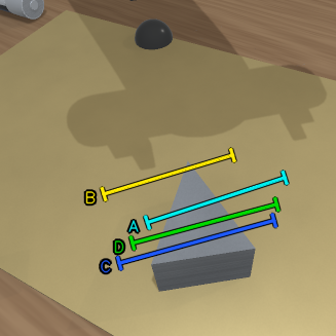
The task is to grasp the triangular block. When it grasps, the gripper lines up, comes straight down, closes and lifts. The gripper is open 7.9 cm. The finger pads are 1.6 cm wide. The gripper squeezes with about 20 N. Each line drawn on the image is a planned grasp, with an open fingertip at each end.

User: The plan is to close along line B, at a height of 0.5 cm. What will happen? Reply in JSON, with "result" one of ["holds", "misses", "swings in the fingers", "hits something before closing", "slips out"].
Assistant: {"result": "misses"}
